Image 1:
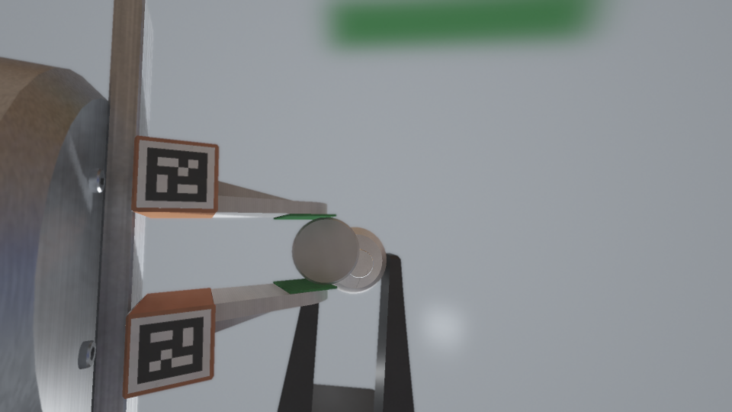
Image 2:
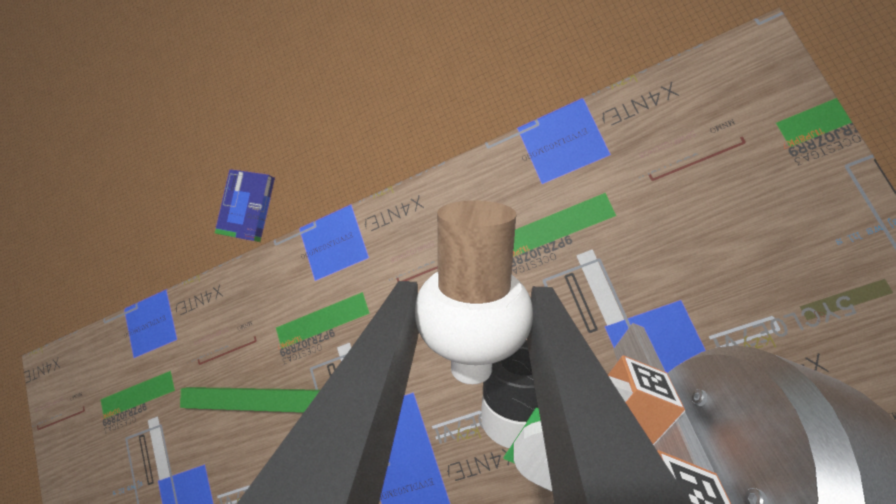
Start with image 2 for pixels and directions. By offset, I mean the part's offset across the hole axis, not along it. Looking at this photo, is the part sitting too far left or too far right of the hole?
It's sitting too far left.
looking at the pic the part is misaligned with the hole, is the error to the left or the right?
to the left
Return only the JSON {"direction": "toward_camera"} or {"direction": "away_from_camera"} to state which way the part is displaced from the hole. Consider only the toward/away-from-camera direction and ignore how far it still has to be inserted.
{"direction": "toward_camera"}
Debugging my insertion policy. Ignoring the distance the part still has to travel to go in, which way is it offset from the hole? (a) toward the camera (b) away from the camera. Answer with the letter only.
a
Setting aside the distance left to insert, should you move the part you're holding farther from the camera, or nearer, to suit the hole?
Farther
